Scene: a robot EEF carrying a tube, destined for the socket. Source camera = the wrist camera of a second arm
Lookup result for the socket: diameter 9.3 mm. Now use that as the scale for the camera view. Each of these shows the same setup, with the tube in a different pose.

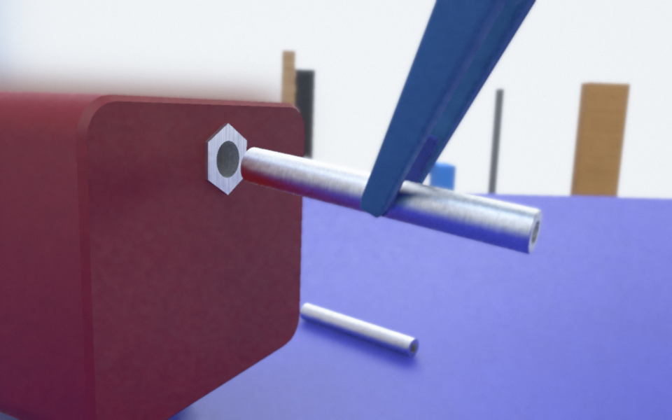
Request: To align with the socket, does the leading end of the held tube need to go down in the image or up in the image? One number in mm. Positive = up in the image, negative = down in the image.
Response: 0.9
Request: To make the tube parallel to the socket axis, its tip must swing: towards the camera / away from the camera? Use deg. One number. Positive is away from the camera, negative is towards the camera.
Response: -3
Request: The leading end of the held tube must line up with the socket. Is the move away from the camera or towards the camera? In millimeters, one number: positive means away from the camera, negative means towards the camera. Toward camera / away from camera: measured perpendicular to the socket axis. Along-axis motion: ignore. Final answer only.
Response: 4.8
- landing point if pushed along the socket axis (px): (215, 162)
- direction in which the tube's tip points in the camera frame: [-0.85, -0.22, 0.48]

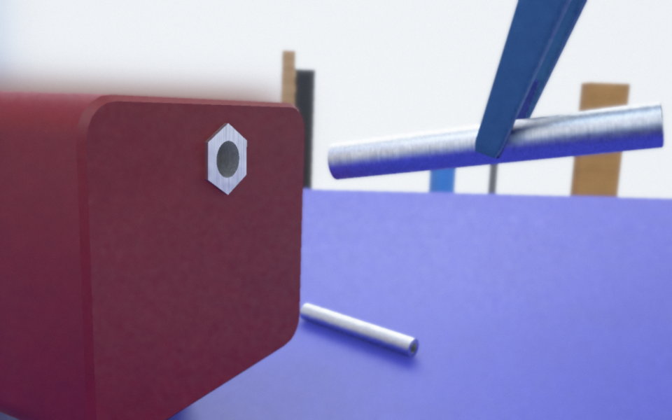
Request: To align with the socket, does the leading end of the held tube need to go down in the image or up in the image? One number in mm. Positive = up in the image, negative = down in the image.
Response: -1.6
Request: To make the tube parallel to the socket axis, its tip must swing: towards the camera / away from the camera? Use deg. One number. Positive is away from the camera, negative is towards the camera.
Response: 1
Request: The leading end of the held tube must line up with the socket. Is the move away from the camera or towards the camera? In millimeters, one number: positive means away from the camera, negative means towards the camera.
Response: -0.9
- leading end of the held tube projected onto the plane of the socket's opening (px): (230, 153)
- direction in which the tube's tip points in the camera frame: [-0.90, 0.07, 0.43]

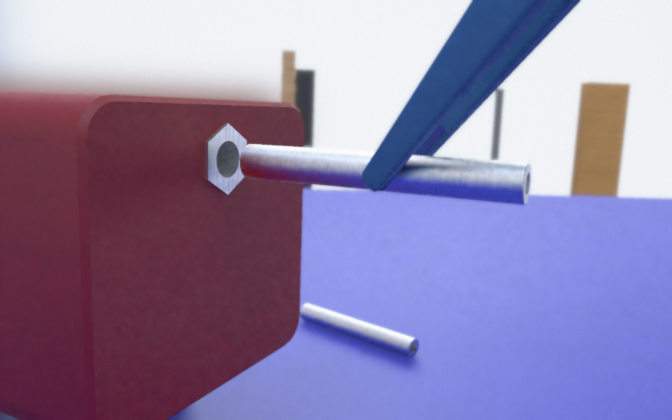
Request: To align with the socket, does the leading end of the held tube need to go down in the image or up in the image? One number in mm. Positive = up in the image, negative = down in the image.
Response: 0.0
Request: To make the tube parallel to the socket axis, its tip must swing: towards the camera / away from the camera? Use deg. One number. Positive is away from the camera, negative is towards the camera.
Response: 0
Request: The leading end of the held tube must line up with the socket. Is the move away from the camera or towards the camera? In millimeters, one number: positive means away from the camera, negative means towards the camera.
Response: 0.0
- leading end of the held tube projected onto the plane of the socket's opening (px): (228, 159)
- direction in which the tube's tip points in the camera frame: [-0.89, -0.10, 0.44]

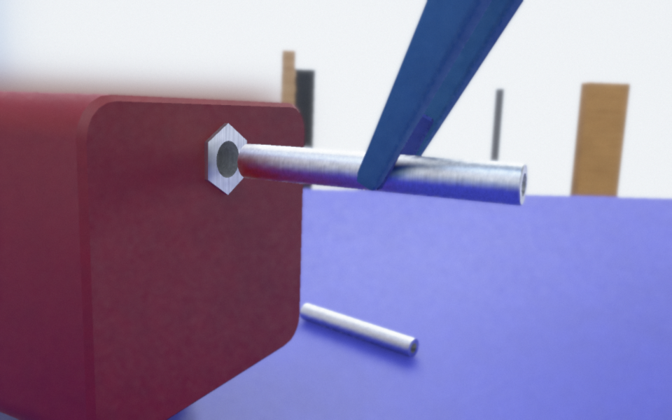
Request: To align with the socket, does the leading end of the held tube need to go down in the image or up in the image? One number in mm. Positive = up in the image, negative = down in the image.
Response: 0.0
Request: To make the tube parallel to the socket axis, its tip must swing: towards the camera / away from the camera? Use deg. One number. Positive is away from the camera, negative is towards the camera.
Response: 0
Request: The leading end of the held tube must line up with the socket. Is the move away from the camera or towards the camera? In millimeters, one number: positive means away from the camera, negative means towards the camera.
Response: 0.0
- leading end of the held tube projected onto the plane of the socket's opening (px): (228, 159)
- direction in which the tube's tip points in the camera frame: [-0.89, -0.11, 0.44]

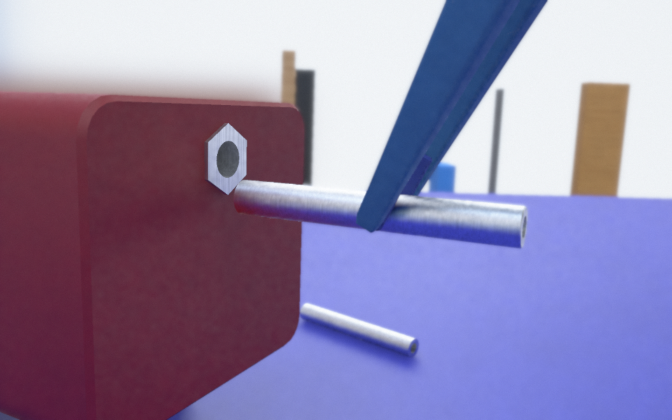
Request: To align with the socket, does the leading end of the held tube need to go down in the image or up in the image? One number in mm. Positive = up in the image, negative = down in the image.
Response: 8.8
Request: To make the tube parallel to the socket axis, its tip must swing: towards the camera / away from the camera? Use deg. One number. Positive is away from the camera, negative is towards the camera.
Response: 1
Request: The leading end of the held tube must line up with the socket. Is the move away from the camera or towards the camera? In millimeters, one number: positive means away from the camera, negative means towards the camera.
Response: 1.7
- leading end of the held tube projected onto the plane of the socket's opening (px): (220, 194)
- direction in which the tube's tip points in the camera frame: [-0.90, -0.10, 0.42]

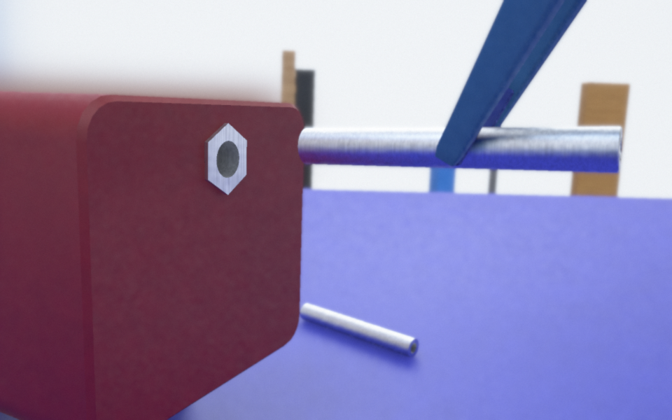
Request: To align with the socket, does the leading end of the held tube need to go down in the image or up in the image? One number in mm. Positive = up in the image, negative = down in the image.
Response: -4.6
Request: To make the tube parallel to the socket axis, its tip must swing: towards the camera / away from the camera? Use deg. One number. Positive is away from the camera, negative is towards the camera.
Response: -1
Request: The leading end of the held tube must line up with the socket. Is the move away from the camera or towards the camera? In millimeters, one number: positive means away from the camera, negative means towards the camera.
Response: 0.1
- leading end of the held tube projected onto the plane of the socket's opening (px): (229, 140)
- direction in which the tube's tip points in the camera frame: [-0.88, -0.06, 0.47]

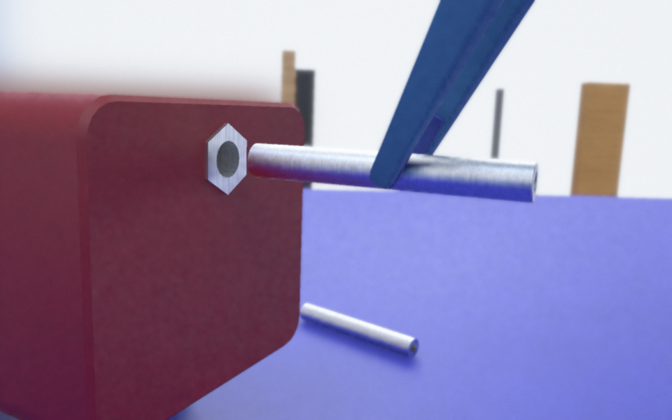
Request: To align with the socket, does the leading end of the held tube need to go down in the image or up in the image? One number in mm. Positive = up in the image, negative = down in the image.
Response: -0.3
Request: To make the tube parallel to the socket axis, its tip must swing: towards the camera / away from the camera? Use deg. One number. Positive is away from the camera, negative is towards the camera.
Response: 2
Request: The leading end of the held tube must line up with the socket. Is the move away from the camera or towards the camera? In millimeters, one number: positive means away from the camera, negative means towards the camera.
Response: -1.7
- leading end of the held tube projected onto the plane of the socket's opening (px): (232, 158)
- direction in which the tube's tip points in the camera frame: [-0.91, -0.10, 0.41]

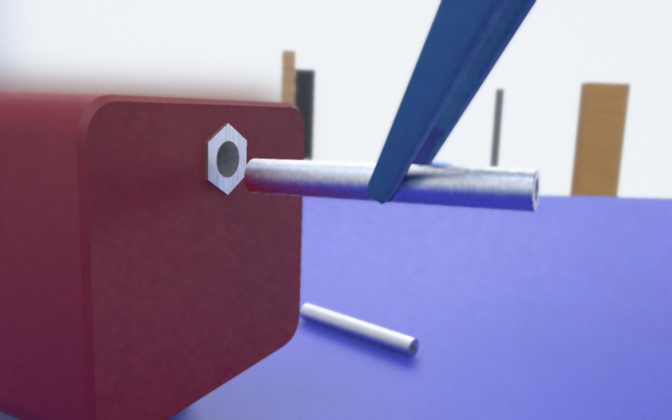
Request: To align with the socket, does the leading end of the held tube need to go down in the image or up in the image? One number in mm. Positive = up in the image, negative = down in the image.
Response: 3.5
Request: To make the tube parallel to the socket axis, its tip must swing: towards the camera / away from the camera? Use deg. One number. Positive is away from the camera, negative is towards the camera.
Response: 0
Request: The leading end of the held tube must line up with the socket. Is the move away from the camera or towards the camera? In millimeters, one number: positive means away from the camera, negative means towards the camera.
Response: 0.4
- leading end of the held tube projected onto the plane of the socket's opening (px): (226, 173)
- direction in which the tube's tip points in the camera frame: [-0.89, -0.07, 0.44]
